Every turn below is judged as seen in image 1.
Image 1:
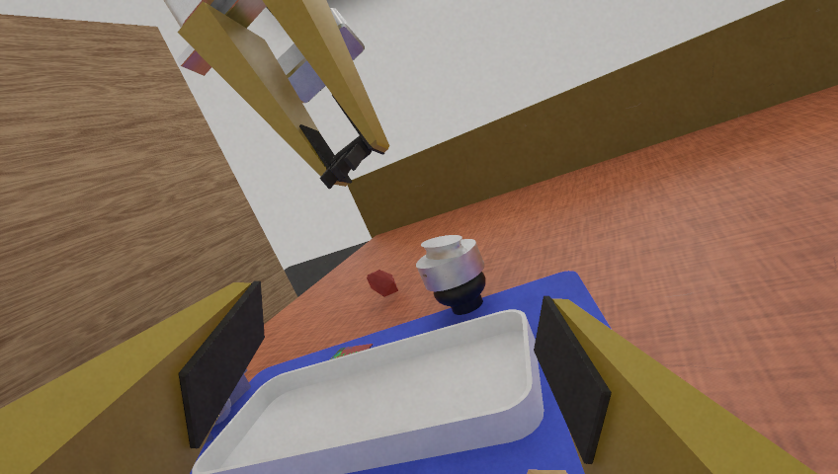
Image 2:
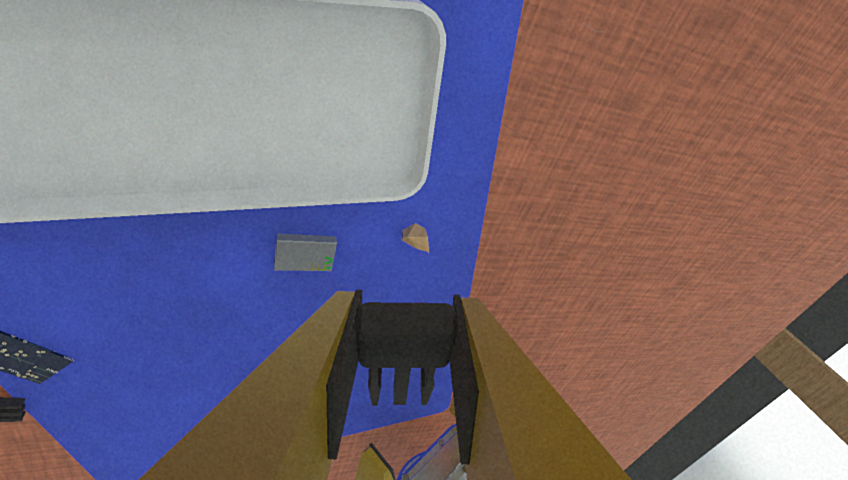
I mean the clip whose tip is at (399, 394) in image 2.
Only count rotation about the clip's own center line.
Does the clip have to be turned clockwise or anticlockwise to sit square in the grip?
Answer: anticlockwise
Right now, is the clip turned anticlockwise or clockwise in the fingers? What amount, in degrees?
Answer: clockwise, 4 degrees
